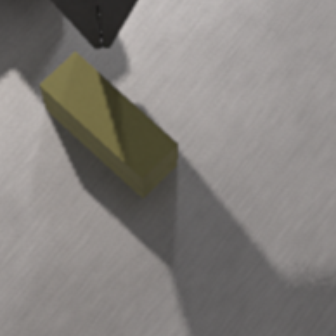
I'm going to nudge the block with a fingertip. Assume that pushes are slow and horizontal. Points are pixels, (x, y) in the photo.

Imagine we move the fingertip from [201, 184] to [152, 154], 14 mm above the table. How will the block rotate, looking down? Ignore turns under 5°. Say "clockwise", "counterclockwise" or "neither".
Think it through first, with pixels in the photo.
In the photo, it goes mostly left.
The center of mass is at [109, 125].
The push's line passes through the center of mass.
Pushing left, through the center of mass, slides it with almost no turn.
Answer: neither
